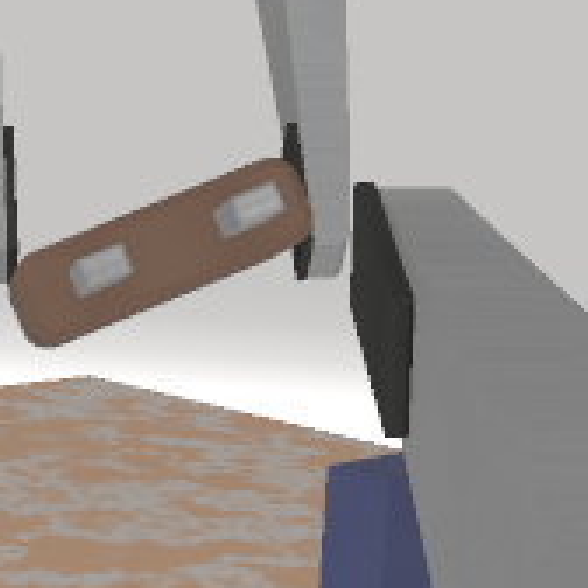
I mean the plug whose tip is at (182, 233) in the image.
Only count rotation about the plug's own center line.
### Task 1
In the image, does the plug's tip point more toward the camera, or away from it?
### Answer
toward

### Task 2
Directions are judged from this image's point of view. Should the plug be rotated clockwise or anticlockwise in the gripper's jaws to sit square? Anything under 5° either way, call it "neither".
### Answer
clockwise

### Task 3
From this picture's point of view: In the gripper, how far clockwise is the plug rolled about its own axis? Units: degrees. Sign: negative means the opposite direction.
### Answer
-21

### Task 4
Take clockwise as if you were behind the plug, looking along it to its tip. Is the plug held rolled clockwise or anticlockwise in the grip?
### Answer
clockwise
